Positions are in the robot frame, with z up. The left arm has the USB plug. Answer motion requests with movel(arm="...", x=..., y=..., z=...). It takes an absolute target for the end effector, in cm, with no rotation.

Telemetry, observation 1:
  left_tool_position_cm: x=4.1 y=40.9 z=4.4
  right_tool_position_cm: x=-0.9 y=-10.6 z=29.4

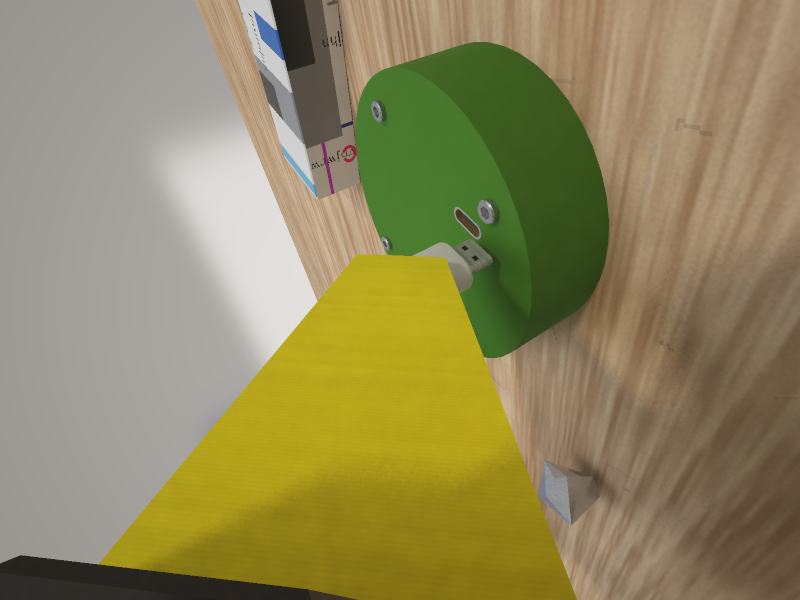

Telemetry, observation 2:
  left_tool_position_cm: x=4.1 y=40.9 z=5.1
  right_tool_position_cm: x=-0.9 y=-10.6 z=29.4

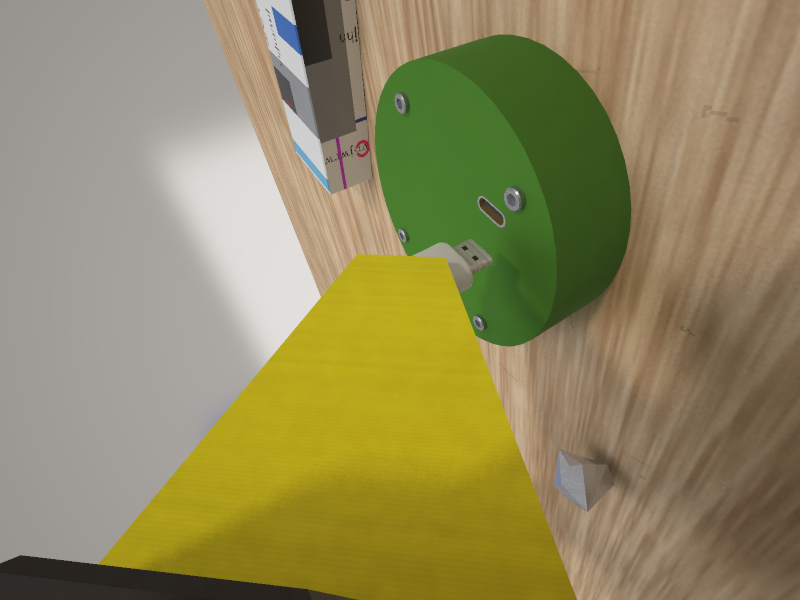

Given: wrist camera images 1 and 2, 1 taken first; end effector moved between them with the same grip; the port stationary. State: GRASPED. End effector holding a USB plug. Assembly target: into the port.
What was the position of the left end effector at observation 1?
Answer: x=4.1 y=40.9 z=4.4
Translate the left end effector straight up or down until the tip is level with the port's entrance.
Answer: movel(arm="left", x=4.1, y=40.9, z=4.1)
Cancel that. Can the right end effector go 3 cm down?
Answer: movel(arm="right", x=-0.9, y=-10.6, z=26.4)
